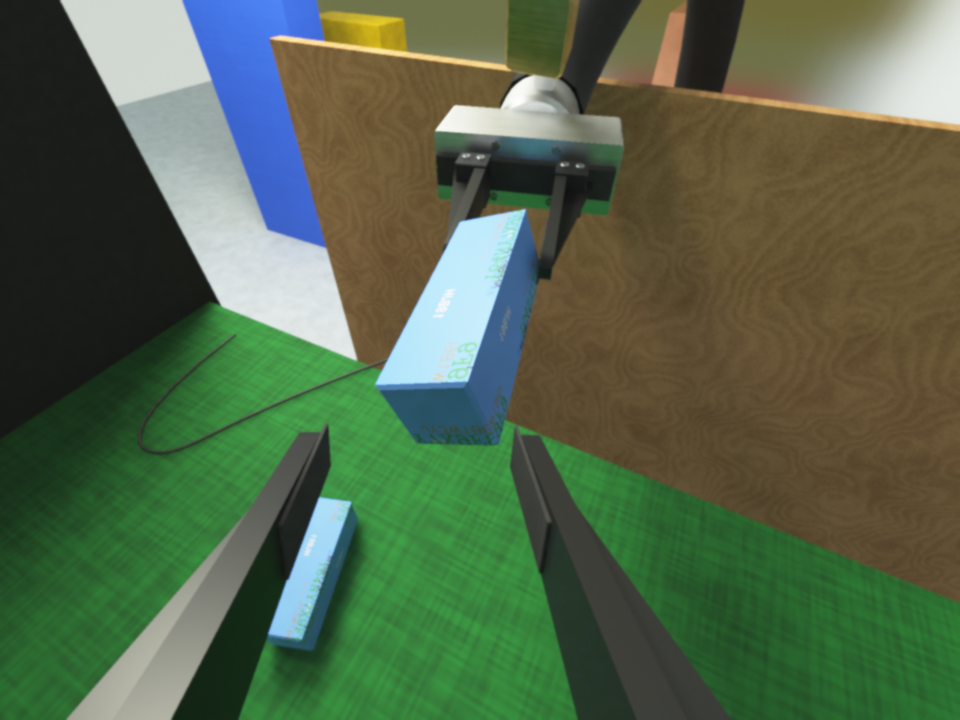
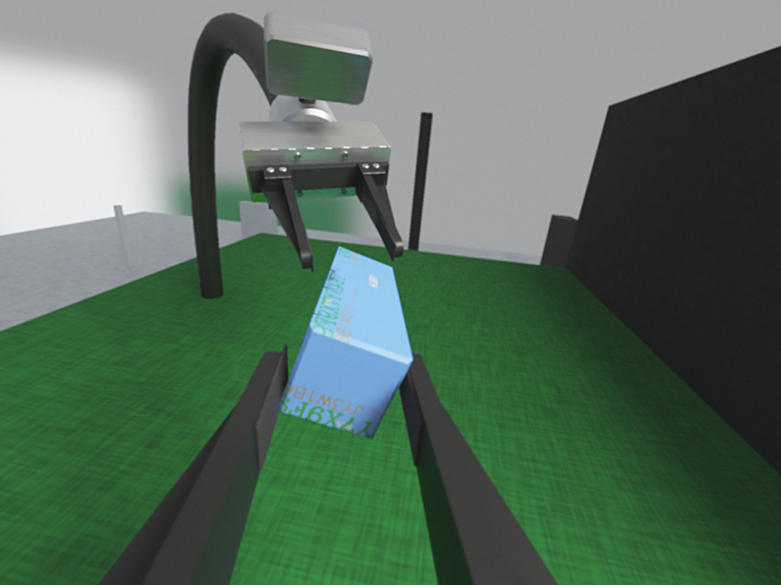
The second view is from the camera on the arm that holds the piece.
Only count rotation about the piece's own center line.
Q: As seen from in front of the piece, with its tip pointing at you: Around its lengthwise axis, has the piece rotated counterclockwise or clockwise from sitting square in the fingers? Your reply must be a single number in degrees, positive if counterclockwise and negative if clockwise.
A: +19
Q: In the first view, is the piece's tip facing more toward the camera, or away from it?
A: toward
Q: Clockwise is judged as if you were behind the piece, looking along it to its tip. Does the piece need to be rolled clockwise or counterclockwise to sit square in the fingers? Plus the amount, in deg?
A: counterclockwise, 19 degrees
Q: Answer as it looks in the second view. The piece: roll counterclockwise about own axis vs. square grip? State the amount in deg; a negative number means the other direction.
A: -19
